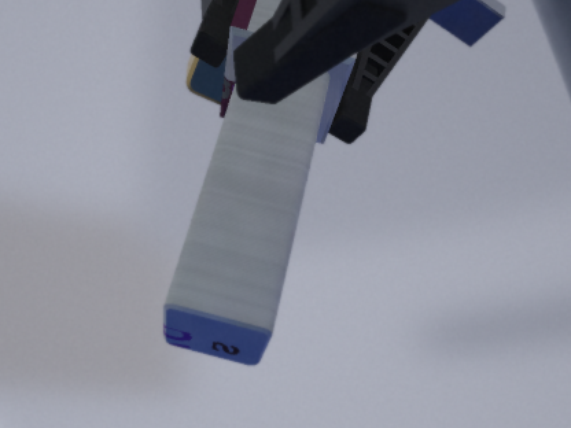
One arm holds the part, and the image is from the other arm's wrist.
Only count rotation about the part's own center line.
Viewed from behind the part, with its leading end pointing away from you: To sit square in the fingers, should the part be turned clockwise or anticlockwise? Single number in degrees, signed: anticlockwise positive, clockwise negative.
19
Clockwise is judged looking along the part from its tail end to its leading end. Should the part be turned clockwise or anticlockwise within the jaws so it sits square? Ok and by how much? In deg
anticlockwise, 19°
